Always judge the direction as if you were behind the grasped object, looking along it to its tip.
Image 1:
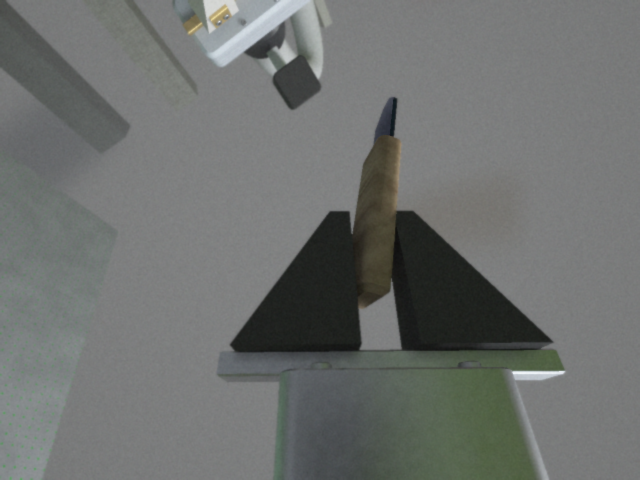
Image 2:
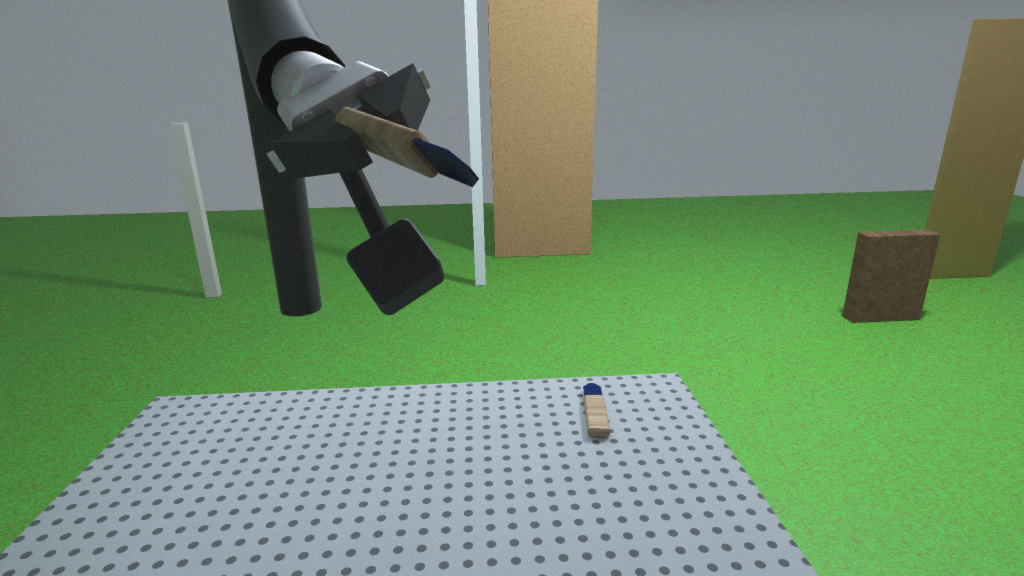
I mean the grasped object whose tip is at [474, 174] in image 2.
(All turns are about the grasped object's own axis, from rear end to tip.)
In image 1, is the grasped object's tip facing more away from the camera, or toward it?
Away

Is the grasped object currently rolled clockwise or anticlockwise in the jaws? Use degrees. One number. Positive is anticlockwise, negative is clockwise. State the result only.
-15
